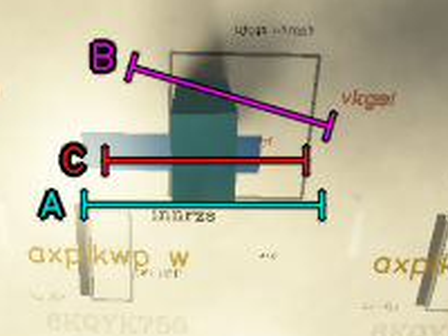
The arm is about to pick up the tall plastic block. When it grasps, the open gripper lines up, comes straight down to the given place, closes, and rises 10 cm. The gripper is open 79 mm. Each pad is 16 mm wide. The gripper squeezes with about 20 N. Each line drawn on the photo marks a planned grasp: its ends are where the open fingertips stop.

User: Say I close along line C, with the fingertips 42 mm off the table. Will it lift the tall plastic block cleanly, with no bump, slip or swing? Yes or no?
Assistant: Yes
